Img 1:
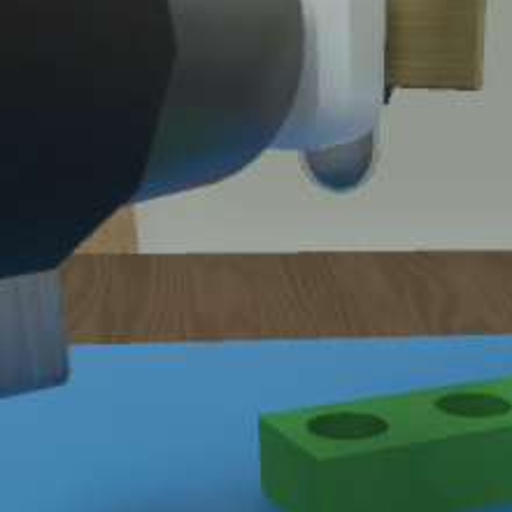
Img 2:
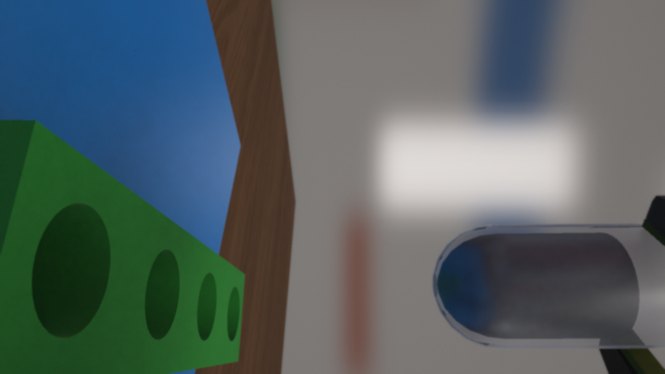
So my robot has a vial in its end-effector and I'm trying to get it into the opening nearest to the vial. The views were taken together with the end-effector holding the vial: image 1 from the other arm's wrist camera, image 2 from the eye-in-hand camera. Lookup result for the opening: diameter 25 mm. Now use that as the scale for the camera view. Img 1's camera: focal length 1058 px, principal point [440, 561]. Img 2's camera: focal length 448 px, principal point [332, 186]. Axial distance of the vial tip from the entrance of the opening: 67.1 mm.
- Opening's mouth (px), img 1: [347, 425]
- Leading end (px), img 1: [339, 191]
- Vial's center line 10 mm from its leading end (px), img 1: [338, 152]
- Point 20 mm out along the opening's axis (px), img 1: [346, 360]
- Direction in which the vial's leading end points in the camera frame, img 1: [-0.01, 0.90, 0.44]
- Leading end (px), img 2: [435, 285]
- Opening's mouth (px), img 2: [76, 268]
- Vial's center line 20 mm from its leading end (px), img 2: [547, 284]
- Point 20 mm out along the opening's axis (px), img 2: [181, 269]
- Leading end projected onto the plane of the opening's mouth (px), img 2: [65, 281]
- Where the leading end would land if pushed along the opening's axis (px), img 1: [343, 429]

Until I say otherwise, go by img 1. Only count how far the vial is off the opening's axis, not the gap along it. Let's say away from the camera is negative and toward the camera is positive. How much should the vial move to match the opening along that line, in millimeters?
-3.6 mm

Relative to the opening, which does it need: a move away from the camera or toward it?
away

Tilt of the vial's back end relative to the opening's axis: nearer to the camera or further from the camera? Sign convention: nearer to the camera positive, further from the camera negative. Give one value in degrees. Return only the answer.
0

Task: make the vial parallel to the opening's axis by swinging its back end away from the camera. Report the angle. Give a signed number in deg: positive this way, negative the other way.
0

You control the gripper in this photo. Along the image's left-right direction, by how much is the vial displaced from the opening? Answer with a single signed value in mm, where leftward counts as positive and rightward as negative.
+1.2 mm

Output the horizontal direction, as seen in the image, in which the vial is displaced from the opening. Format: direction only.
left

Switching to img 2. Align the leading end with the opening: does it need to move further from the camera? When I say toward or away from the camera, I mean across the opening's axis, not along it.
Yes
